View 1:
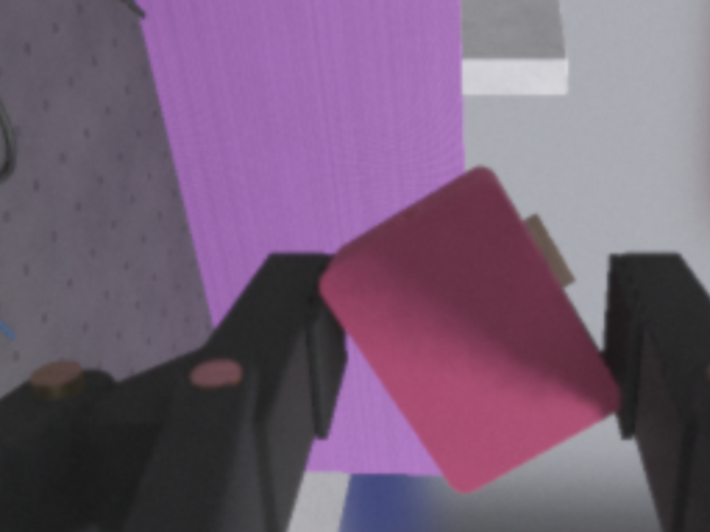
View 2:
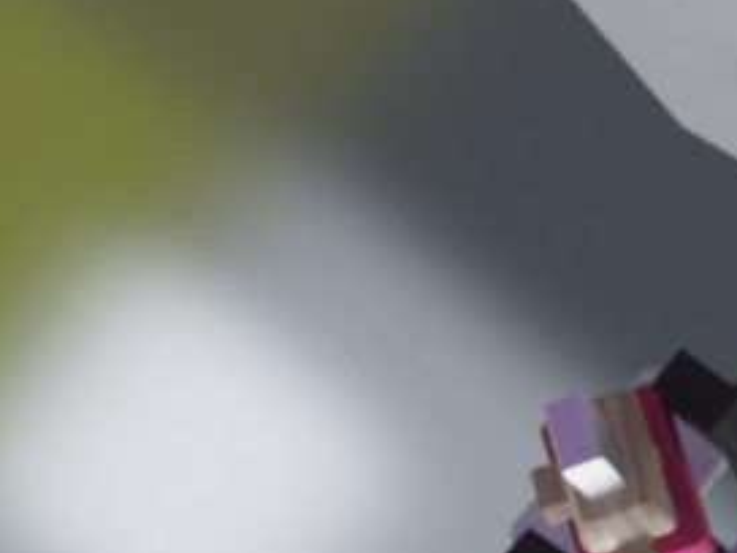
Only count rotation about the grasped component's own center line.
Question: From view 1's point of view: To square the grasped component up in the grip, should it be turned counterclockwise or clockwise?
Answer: Clockwise
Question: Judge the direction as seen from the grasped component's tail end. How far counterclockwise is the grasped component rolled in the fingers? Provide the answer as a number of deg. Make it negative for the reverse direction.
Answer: 31
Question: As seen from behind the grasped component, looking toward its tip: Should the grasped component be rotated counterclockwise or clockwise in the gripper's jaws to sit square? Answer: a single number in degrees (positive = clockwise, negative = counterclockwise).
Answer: 31
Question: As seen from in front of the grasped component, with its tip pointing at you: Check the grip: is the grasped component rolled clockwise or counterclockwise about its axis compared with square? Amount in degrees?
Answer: Clockwise, 31°
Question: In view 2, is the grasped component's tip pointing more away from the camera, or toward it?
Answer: Toward
